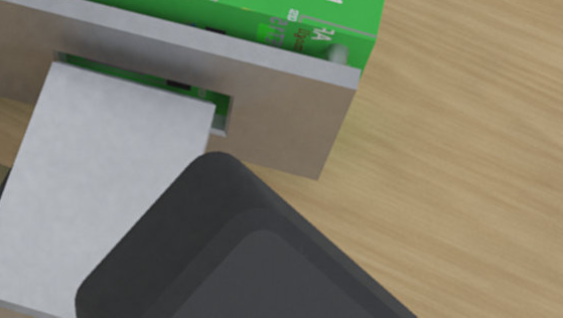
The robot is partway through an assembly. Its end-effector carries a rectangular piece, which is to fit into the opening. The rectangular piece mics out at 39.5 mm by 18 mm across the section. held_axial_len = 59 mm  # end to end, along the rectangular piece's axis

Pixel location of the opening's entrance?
[142, 94]
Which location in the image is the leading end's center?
[134, 96]
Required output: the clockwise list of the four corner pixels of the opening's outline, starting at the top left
[56, 52], [229, 97], [223, 134], [62, 92]
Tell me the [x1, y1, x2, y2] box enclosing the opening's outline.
[56, 52, 229, 134]
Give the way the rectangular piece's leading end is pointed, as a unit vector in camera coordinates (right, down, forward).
[0.27, -0.84, 0.46]
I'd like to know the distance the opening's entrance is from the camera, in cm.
24.9 cm
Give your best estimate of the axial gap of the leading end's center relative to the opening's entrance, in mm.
4.7 mm
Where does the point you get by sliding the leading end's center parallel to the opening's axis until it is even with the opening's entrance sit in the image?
[139, 80]
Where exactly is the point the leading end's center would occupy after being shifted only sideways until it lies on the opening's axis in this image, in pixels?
[136, 110]
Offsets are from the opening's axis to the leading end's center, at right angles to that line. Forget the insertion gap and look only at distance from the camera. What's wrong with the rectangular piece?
Too close to the camera.
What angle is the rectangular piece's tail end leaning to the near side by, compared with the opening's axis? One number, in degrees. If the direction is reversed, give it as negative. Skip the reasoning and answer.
1
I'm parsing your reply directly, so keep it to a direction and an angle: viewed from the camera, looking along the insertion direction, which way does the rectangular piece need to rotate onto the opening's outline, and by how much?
counterclockwise 2°
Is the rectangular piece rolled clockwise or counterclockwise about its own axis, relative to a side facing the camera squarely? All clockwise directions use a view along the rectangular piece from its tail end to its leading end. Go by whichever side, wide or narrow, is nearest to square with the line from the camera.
Counterclockwise
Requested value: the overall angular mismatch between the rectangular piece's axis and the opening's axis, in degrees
1°
